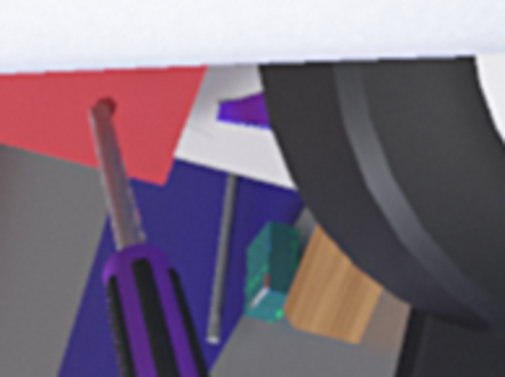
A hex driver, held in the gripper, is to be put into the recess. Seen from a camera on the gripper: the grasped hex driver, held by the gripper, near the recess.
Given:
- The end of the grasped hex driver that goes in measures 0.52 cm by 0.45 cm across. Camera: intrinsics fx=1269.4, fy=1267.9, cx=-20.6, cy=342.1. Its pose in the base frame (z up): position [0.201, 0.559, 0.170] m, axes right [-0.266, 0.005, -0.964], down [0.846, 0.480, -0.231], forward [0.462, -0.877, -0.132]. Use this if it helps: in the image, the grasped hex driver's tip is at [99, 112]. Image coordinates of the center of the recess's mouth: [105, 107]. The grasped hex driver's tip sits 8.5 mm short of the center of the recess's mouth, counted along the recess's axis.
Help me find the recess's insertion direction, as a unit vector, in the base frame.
[-0.02, -1.00, 0.00]
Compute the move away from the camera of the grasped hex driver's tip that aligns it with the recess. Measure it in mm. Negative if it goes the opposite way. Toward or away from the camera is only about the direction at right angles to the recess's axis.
2
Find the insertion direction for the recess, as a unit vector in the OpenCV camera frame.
[0.00, -0.50, 0.87]
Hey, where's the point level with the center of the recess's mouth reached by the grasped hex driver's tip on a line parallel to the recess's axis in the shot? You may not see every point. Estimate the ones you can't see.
[96, 100]
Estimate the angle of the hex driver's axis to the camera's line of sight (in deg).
20
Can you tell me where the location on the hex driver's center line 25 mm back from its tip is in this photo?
[108, 151]
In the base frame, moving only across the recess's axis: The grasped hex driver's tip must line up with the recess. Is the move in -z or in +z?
-z
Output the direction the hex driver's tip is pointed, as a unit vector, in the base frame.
[-0.02, -1.00, 0.00]
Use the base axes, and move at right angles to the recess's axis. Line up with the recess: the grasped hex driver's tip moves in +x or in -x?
+x
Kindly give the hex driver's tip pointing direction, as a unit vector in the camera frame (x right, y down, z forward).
[0.00, -0.50, 0.87]
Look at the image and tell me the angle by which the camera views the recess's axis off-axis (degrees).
20
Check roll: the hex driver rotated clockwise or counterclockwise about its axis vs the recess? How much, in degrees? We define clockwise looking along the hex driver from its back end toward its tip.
Hard to tell from this view: somewhere between 2 degrees counterclockwise and 32 degrees counterclockwise. I'd look again from closer, or from another side.
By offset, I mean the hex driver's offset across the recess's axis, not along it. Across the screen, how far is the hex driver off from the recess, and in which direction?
2 mm to the left
